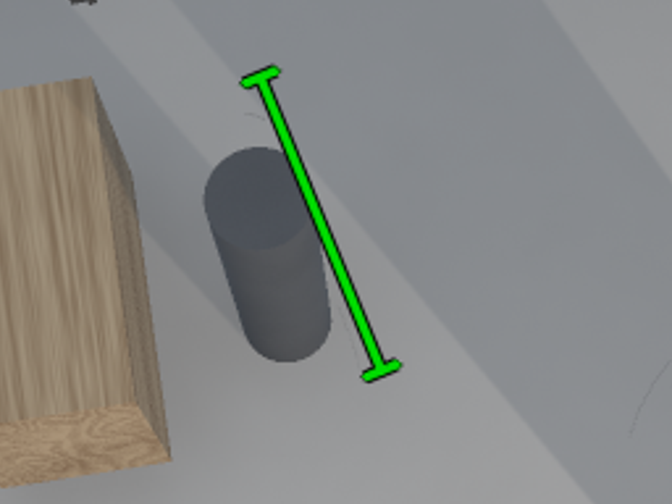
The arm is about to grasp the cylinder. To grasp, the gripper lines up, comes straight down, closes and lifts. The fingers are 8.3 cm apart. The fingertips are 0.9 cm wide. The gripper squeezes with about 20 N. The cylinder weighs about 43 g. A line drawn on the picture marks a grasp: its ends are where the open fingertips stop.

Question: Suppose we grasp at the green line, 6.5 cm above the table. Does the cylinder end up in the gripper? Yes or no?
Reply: No
